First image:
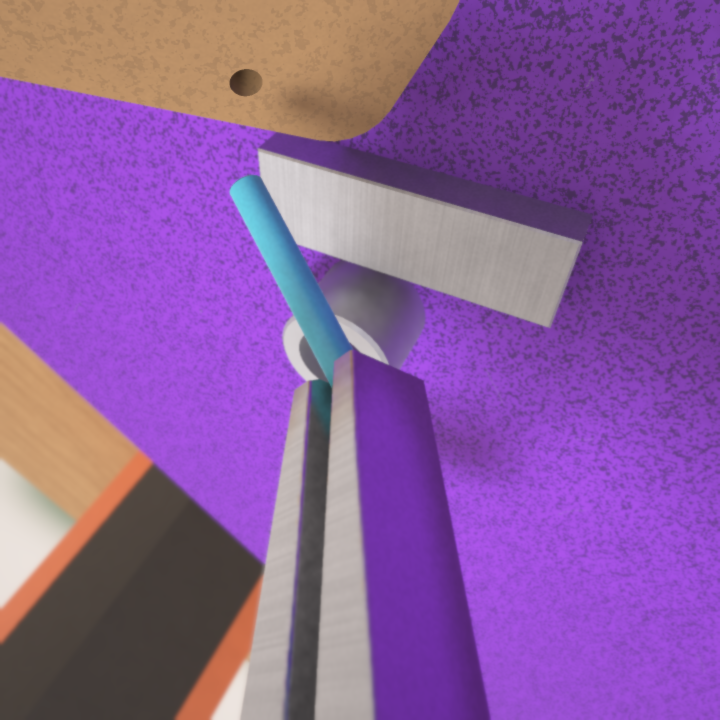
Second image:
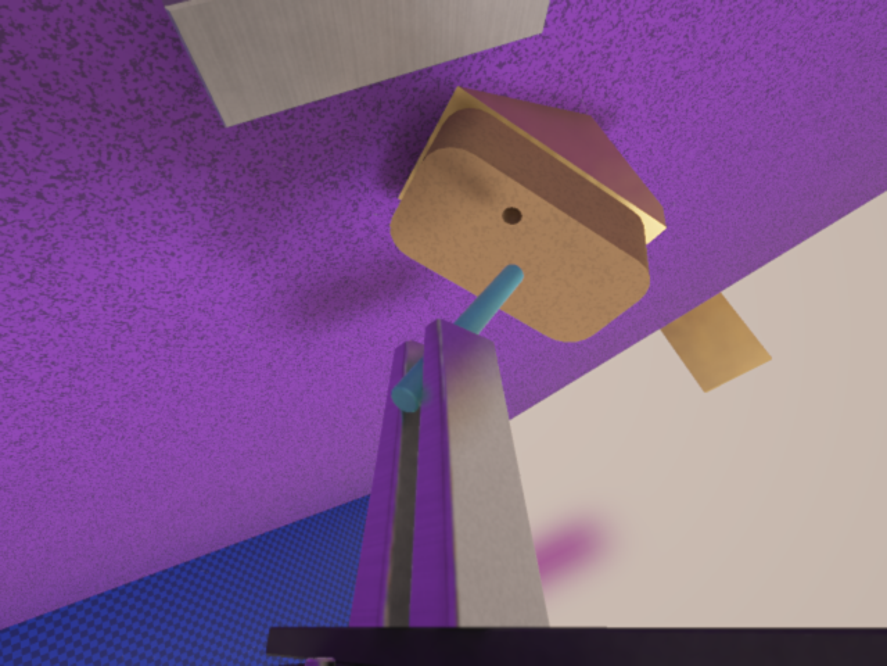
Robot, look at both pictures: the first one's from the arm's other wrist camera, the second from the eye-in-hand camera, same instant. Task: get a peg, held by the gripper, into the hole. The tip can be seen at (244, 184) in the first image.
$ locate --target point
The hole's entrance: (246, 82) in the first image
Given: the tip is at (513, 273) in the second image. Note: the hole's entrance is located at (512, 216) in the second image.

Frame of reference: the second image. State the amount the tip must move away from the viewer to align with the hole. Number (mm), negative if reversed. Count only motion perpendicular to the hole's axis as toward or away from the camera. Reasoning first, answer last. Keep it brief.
The second image: tip at (513, 273), hole at (512, 216)
The first image: tip at (244, 184), hole at (246, 82)
Let g be the gap along the axis, d the offset away from the second image's camera, and s the offset to the right in the second image
s ≈ 4.3 mm
In the second image it looks 15.5 mm out along the axis: 0.54 g + 0.84 d - 0.02 s = 15.5
In the first image it looks 16.0 mm out along the axis: 0.68 g - 0.74 d - 0.06 s = 16.0
Solving: g = 25.9 mm, d = 1.9 mm
Final answer: -1.9

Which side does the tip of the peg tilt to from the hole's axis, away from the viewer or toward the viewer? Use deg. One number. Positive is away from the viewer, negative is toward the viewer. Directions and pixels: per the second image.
+10

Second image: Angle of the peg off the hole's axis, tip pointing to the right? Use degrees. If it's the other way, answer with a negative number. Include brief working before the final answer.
Tip at (513, 273)
50 mm back along its center line: (428, 371)
If it were straight, that would be at (484, 418)
The difference has a component of 63.1 px to the left
At about 4.68 px/mm, that's 63.1 / 4.68 = 13.5 mm
Its tail end leans asin(13.5 / 50) = 16° that way, so its tip points to the right
Final answer: +16
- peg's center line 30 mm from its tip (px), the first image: (321, 329)
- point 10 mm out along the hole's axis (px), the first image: (254, 121)
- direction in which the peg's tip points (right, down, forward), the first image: [-0.47, -0.87, 0.14]
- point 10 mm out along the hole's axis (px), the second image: (507, 233)
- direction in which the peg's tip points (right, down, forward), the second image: [0.47, -0.50, 0.73]
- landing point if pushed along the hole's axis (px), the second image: (523, 223)
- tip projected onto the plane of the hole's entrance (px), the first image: (223, 77)

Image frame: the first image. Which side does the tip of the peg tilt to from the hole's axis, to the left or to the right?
left
